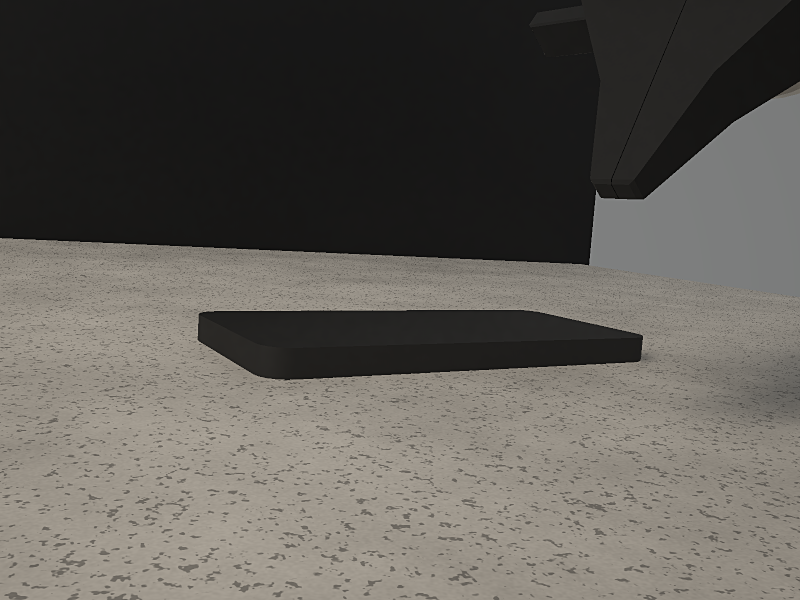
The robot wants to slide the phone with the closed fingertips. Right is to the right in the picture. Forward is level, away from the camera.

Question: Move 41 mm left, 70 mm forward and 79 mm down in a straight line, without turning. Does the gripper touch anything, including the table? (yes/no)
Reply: yes
